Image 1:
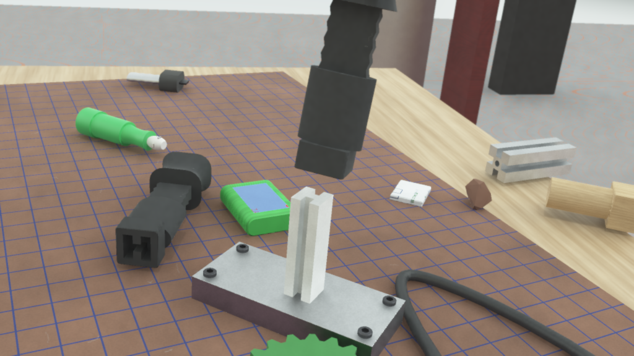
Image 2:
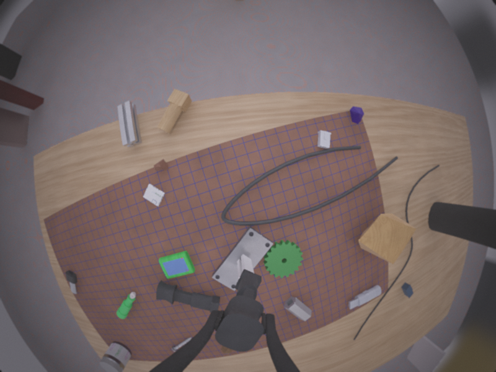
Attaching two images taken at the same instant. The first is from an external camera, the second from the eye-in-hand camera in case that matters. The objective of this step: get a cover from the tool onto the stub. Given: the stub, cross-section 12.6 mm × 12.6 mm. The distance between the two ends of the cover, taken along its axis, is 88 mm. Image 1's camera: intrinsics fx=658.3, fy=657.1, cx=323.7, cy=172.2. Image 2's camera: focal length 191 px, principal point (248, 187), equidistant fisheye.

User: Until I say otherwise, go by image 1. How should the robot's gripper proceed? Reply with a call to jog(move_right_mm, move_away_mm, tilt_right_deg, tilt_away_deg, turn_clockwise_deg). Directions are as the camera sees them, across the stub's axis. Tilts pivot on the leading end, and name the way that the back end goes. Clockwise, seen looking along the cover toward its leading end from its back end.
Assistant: jog(-3.6, 0.9, -6, -10, 12)

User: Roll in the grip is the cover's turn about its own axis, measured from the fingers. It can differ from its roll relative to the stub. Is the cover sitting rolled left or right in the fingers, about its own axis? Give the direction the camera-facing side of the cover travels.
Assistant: Left
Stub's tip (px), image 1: (312, 196)
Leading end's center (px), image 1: (323, 169)
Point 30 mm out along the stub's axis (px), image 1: (318, 125)
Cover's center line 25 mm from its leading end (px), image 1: (336, 107)
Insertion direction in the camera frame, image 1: [-0.09, 0.91, 0.40]
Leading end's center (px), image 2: (248, 280)
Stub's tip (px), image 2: (246, 277)
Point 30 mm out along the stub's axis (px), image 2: (248, 292)
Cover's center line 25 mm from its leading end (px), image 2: (246, 290)
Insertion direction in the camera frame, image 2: [-0.07, -0.04, 1.00]
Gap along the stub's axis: 12.5 mm
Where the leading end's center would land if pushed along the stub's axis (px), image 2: (247, 274)
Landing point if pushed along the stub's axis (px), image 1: (321, 197)

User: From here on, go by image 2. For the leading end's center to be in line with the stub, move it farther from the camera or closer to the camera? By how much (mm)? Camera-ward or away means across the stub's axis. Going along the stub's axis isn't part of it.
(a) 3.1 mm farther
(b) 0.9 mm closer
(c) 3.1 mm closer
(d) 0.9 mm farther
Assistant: a

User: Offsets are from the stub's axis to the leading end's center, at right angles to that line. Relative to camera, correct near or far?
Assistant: Far

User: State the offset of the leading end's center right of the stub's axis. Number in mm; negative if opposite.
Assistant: +2.0

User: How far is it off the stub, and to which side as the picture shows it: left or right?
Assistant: 2.0 mm to the right
